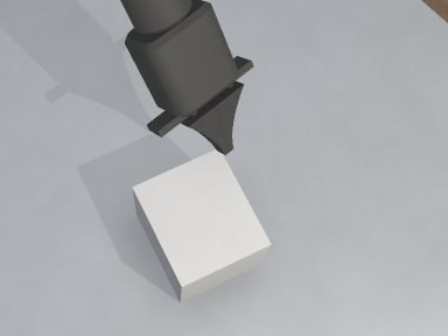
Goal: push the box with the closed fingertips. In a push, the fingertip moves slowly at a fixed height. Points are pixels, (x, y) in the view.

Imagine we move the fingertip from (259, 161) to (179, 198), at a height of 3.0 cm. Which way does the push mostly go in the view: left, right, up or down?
left

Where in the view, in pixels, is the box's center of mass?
(198, 228)

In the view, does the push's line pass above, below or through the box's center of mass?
Above it

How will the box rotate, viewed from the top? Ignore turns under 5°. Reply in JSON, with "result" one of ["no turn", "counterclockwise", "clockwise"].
{"result": "counterclockwise"}
